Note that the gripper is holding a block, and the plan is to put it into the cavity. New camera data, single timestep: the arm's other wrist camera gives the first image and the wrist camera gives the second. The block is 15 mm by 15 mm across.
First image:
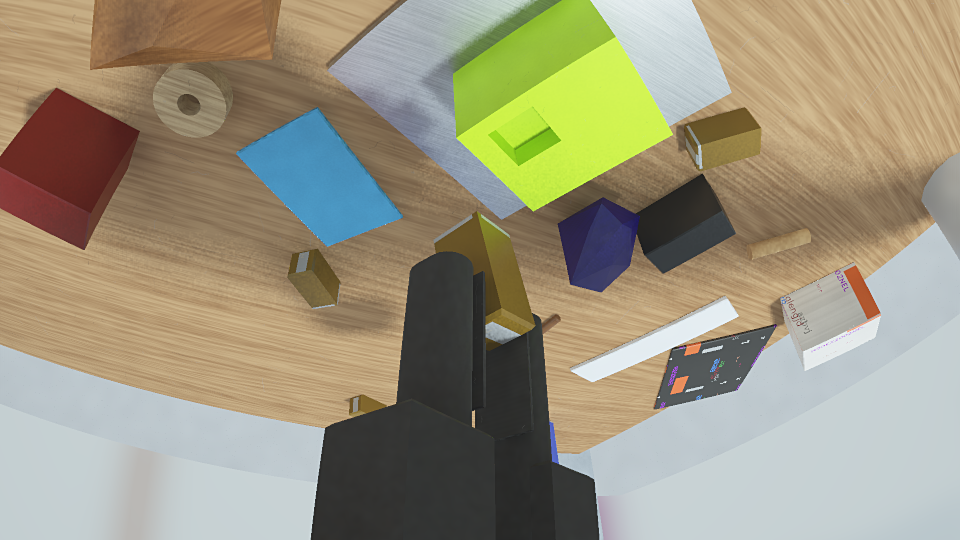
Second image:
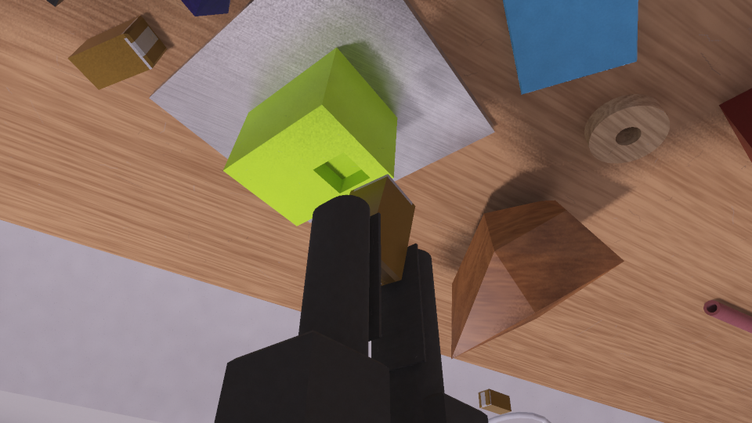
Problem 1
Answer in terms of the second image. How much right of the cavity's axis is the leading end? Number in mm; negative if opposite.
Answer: 15.4

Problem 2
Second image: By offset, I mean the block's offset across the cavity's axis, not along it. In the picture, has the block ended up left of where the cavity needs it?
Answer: No

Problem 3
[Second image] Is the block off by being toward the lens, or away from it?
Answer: Toward the lens, 16.1 mm.

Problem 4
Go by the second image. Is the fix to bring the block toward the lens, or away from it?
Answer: Away from the lens, 16.1 mm.
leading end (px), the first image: [471, 234]
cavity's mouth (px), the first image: [525, 137]
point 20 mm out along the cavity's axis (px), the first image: [535, 183]
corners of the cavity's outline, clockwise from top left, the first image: [487, 134], [532, 106], [561, 140], [518, 166]
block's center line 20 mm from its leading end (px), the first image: [485, 295]
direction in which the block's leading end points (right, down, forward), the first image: [-0.19, -0.81, 0.55]
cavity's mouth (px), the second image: [341, 173]
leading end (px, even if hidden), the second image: [383, 196]
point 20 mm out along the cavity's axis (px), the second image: [334, 213]
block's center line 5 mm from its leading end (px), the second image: [380, 207]
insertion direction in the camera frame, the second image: [0.07, -0.75, 0.66]
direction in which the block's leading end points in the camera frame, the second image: [0.19, -0.70, 0.69]
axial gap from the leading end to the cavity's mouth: 24.1 mm
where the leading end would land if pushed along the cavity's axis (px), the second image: [387, 147]
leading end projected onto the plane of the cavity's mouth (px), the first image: [466, 176]

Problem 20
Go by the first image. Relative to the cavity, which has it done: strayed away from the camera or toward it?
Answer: away
